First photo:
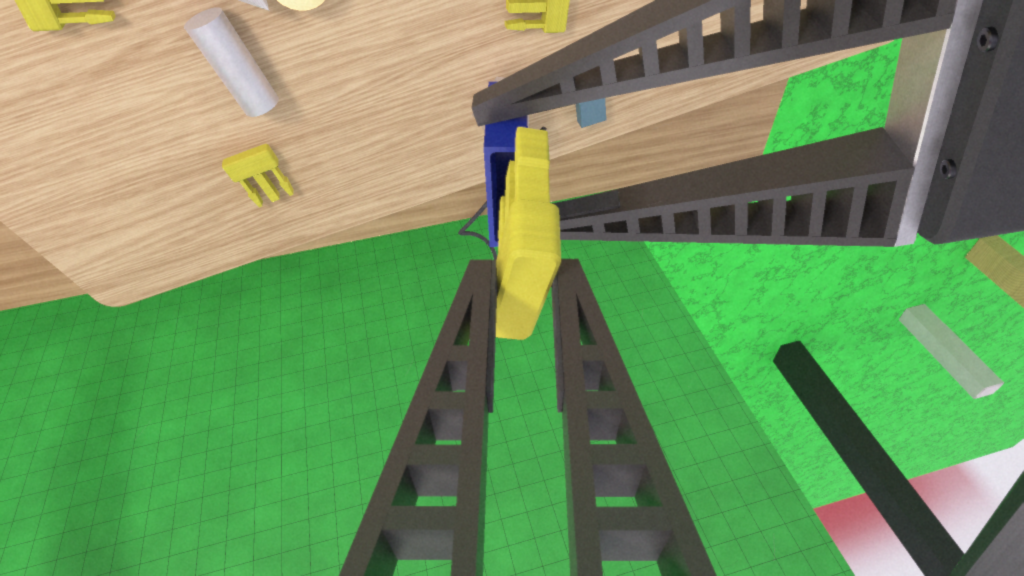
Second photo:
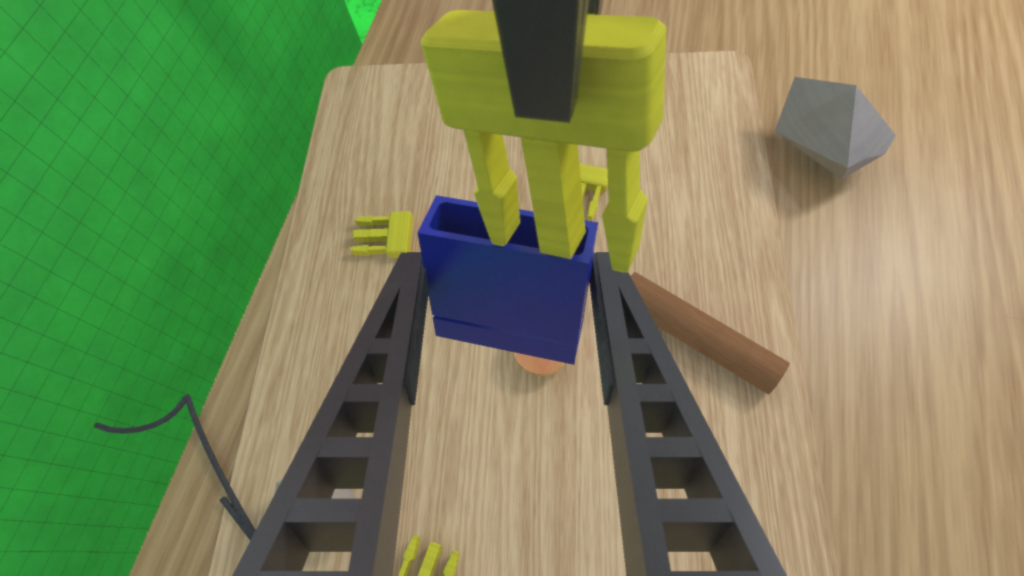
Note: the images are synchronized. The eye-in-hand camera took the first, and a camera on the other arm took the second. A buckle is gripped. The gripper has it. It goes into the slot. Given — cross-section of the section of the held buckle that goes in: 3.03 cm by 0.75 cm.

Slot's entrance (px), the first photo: (507, 200)
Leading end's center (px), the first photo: (522, 169)
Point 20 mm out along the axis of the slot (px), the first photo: (506, 249)
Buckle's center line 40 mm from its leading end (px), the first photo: (521, 298)
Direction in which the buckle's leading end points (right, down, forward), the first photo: [0.02, -0.82, 0.57]
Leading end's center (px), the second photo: (563, 244)
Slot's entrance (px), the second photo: (508, 227)
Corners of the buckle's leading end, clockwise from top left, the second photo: (507, 218), (640, 244), (627, 273), (490, 243)
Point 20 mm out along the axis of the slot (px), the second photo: (507, 143)
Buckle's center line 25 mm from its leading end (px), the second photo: (548, 128)
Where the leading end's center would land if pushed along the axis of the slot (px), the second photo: (562, 252)
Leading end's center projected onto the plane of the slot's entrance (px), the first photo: (522, 164)
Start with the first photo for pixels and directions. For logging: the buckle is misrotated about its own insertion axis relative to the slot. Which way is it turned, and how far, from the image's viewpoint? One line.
clockwise 11 degrees
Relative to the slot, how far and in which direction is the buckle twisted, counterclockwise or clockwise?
It's twisted 11° clockwise.
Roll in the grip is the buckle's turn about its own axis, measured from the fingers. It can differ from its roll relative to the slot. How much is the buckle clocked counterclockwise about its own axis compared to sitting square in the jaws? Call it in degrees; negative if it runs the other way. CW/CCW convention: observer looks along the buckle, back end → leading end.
-11
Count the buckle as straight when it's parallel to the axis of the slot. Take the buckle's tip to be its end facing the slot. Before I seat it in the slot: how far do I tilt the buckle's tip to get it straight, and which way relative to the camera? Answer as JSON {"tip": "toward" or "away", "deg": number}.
{"tip": "away", "deg": 9}
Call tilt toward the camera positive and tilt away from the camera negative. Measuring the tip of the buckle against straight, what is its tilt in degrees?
+9°
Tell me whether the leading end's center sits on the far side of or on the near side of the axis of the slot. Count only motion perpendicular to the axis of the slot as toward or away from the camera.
Near side
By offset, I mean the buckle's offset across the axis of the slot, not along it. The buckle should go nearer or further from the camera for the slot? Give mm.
Further, 12 mm.
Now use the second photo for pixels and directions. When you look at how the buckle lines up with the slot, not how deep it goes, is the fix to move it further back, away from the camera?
Yes
